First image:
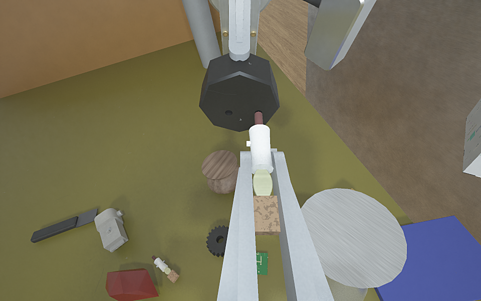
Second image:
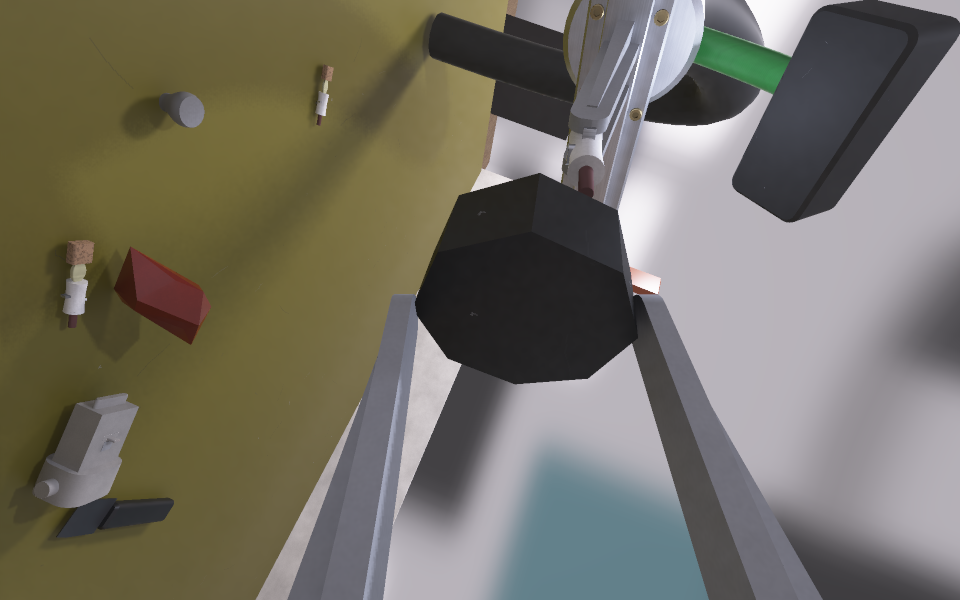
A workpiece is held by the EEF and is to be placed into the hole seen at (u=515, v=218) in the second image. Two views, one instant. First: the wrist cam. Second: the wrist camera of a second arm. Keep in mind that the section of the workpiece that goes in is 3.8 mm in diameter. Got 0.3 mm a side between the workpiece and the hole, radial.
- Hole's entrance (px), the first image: (258, 113)
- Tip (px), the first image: (258, 114)
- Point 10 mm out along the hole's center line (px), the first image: (259, 126)
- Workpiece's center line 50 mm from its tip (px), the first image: (264, 220)
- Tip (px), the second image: (586, 194)
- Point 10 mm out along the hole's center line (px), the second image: (520, 193)
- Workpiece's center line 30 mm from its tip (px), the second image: (585, 138)
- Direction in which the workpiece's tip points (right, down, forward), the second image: [-0.17, 0.71, -0.68]
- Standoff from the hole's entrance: 15.8 mm
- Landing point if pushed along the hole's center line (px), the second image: (586, 233)
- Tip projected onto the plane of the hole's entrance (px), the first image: (256, 92)

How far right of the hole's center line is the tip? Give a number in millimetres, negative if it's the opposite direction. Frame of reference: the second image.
15.4

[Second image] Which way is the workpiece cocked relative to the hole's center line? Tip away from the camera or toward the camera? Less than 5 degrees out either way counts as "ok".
ok

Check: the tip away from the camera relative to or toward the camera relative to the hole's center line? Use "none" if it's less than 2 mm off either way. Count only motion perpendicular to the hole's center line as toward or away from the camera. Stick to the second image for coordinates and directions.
Away

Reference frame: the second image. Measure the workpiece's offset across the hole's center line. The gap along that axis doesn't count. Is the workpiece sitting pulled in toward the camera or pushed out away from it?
Pushed out away from the camera, 2.7 mm.
